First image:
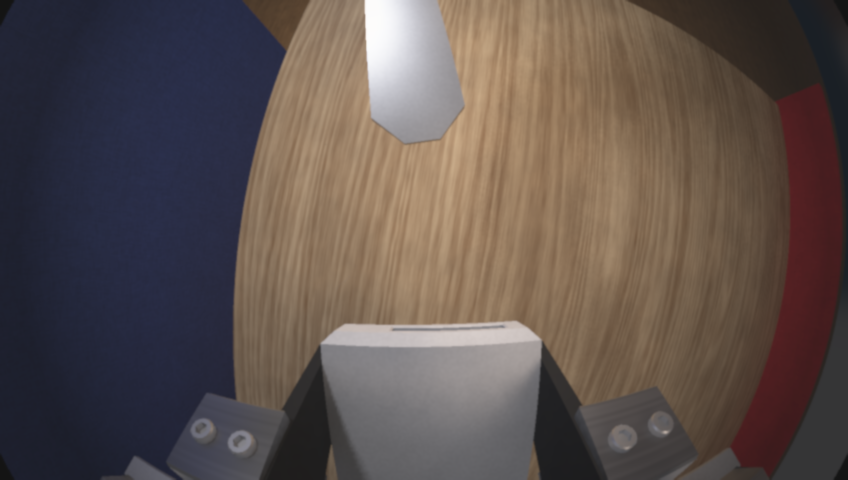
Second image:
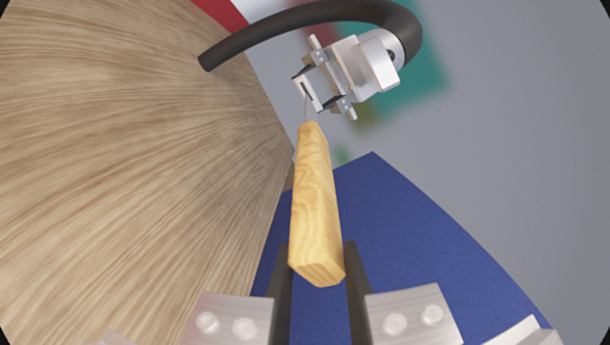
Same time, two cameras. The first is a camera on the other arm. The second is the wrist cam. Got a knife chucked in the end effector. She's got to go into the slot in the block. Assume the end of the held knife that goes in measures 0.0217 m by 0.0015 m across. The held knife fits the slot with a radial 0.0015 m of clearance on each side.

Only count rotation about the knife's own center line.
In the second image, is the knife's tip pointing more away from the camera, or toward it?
Away
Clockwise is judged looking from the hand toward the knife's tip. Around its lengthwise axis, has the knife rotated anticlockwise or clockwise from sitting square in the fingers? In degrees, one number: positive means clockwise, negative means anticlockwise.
-24
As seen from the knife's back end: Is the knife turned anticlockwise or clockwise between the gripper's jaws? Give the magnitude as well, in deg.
Anticlockwise, 24°
